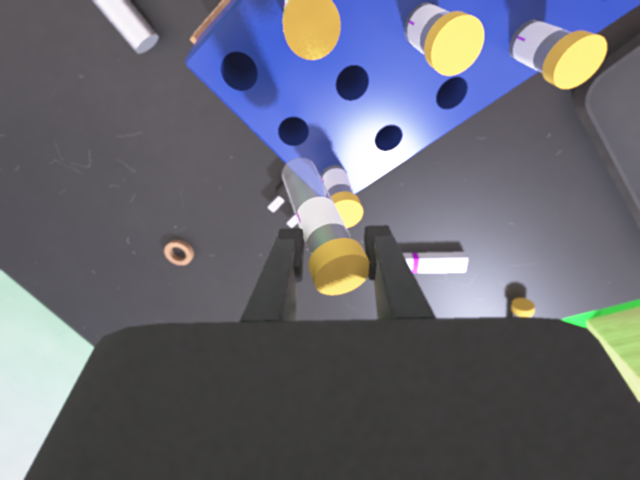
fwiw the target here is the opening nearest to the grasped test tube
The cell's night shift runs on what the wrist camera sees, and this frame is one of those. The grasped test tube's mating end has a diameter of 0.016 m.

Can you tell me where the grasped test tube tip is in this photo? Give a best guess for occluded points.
(298, 172)
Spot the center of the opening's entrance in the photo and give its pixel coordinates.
(293, 131)
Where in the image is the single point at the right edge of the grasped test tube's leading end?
(313, 168)
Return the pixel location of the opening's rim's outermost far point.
(295, 146)
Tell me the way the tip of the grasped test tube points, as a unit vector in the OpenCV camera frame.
[-0.27, -0.67, 0.69]
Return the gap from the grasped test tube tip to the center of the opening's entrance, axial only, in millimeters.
34 mm
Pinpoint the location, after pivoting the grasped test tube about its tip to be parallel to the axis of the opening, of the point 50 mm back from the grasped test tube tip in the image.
(309, 250)
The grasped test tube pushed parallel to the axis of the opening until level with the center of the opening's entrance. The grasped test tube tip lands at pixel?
(293, 137)
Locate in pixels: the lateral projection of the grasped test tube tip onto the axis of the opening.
(298, 166)
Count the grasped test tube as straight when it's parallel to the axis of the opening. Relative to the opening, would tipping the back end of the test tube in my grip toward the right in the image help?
No
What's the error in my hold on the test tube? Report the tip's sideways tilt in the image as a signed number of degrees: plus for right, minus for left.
-9°
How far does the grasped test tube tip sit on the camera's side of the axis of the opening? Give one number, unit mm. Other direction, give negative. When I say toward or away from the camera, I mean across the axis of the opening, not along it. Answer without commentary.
-3
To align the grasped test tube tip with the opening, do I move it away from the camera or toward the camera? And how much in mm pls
Toward, 3 mm
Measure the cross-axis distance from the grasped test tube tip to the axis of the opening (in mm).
3 mm
